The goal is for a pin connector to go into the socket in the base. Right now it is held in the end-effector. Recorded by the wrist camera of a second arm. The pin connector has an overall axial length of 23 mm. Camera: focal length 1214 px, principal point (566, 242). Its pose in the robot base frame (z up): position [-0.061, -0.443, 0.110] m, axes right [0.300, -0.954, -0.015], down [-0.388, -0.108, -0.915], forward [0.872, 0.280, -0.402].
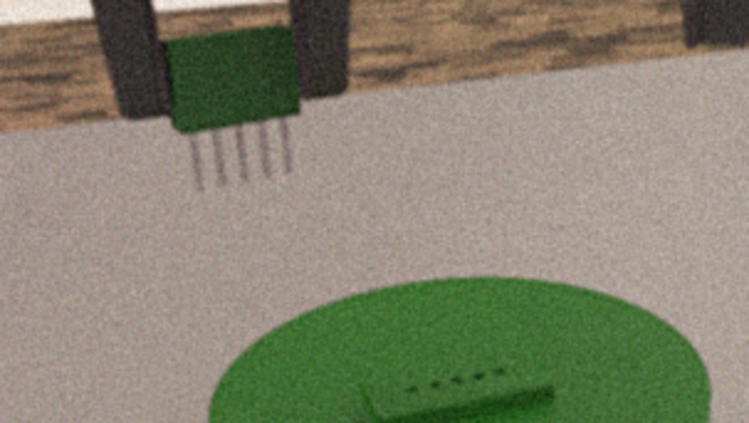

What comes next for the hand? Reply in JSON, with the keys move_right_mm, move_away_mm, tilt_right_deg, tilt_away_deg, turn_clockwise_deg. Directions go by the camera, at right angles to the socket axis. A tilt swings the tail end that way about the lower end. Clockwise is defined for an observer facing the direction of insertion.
{"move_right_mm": 28.9, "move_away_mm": -14.6, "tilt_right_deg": 0, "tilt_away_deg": -3, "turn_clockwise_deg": 13}

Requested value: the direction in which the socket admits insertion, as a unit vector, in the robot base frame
[0.00, 0.00, -1.00]

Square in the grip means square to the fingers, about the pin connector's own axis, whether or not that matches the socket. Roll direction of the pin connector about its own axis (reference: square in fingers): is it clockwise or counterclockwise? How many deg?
Counterclockwise, 13°

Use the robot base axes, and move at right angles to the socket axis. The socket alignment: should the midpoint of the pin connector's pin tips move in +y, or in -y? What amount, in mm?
-y, 32.4 mm

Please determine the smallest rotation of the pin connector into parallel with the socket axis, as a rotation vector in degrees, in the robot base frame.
[1, -2, 0]
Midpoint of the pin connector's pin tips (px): (245, 181)
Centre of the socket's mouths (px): (456, 379)
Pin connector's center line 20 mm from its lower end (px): (229, 50)
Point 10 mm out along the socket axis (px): (453, 322)
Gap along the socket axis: 30.1 mm
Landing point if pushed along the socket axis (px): (268, 355)
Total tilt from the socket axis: 3°
